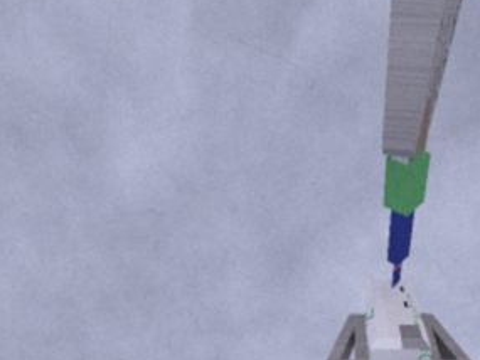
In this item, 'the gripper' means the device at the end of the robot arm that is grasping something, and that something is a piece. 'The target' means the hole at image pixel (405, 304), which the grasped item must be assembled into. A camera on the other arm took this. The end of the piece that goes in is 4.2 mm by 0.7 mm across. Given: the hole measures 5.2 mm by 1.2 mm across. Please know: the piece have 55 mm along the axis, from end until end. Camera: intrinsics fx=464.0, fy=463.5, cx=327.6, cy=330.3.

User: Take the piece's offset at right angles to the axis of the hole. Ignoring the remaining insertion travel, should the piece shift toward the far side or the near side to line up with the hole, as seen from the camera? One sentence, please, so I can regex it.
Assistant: It should shift toward the near side.

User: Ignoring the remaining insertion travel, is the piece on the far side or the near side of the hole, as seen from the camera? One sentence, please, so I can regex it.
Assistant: It is on the far side.

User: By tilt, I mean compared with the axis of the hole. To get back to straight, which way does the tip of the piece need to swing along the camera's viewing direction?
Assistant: Toward the camera

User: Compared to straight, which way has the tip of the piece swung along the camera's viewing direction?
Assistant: Away from the camera

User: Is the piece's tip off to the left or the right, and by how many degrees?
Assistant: The left, 2°

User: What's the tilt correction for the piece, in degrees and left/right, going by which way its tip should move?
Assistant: 2° right

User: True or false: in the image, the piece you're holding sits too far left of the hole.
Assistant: True

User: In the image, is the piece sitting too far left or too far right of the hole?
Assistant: Left
